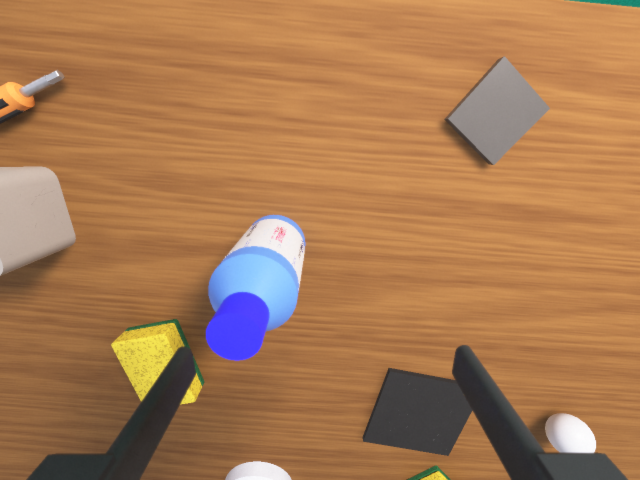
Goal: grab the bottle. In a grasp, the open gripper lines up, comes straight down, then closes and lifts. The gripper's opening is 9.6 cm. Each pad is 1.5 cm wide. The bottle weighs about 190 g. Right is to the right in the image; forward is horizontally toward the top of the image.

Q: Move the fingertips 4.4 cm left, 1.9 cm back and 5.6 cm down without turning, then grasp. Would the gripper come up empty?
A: No

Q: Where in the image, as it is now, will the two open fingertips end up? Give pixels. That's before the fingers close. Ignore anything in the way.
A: [163, 317] and [329, 316]

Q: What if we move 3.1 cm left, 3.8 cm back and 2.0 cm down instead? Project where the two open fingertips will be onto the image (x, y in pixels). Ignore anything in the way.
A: [158, 395] and [357, 394]

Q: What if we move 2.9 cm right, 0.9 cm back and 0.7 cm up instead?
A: [271, 395] and [539, 394]

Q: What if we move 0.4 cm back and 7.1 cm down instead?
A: [243, 282] and [401, 280]

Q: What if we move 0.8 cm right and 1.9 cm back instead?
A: [220, 400] and [464, 399]
